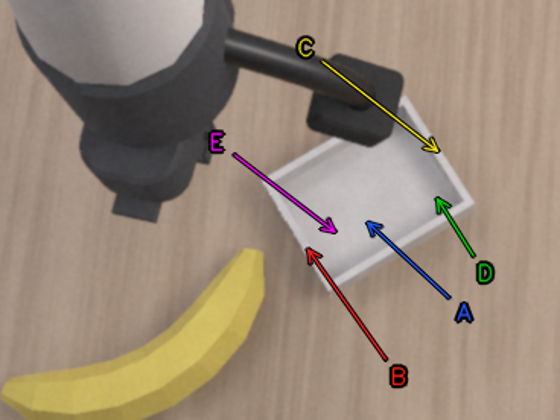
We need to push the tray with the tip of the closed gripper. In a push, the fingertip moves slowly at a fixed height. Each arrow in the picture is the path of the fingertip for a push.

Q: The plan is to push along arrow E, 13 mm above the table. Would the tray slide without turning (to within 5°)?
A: No.
